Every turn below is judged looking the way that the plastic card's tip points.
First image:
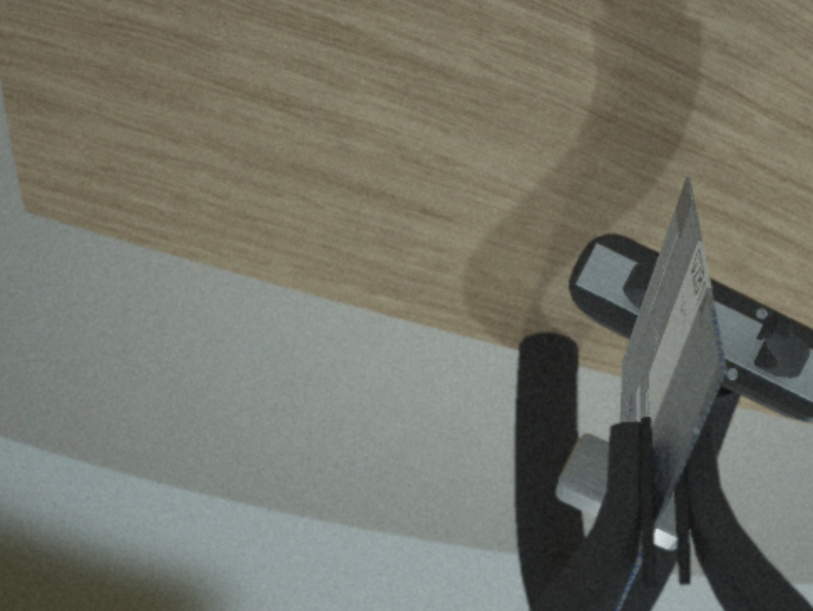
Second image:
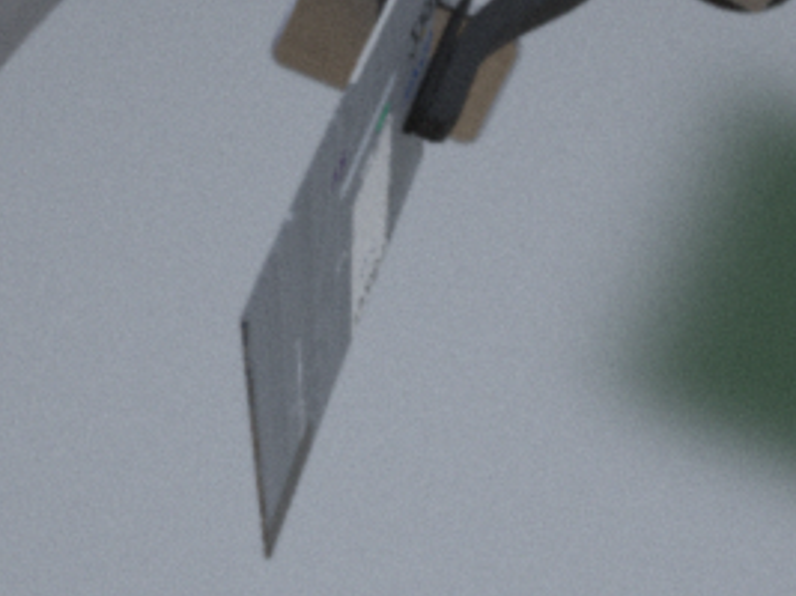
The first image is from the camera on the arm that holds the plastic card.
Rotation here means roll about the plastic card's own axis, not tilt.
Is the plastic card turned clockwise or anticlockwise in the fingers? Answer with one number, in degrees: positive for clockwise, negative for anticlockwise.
20
